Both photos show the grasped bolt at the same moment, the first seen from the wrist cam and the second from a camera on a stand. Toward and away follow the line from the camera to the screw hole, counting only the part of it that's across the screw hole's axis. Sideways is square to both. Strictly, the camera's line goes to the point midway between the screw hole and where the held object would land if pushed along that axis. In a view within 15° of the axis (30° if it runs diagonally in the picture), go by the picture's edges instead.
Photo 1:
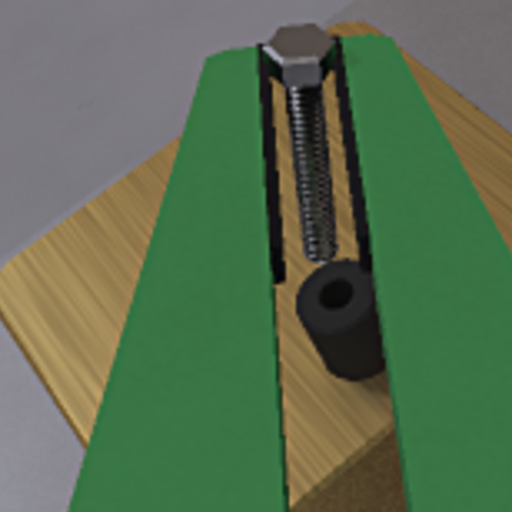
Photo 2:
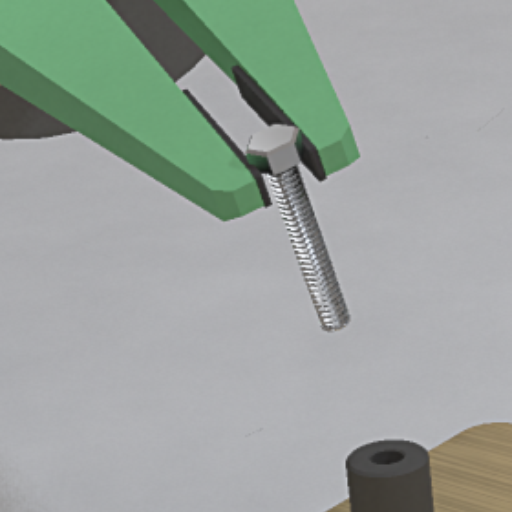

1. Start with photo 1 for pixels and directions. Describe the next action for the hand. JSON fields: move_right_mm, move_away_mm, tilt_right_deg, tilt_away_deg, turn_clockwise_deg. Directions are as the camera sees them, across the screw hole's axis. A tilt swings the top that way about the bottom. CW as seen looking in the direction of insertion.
{"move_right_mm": -0.6, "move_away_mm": 7.6, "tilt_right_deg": -15, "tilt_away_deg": -3, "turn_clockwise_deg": 0}
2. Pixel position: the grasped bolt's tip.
(320, 252)
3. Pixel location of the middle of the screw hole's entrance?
(336, 293)
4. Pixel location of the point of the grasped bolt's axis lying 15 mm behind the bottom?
(309, 144)
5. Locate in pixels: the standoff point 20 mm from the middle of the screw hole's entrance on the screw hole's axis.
(282, 188)
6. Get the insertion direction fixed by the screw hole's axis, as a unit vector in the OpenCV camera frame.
[0.27, 0.72, 0.64]
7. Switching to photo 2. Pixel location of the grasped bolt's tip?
(336, 323)
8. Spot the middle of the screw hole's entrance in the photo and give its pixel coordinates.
(386, 456)
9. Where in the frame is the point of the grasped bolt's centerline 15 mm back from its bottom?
(302, 225)
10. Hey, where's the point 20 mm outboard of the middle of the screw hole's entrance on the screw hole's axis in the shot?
(372, 310)
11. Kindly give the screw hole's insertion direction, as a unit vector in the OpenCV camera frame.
[0.14, 0.89, 0.43]
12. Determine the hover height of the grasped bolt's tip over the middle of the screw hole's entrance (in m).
0.016
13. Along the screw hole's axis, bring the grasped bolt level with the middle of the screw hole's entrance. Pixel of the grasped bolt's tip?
(348, 440)
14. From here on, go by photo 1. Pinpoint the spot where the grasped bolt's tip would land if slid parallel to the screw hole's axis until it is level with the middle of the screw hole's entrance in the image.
(364, 336)
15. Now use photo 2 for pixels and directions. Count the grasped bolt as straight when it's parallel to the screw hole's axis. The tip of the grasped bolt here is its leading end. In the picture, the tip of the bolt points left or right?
right
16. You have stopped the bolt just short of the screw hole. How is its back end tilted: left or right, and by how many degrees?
Left, 11°
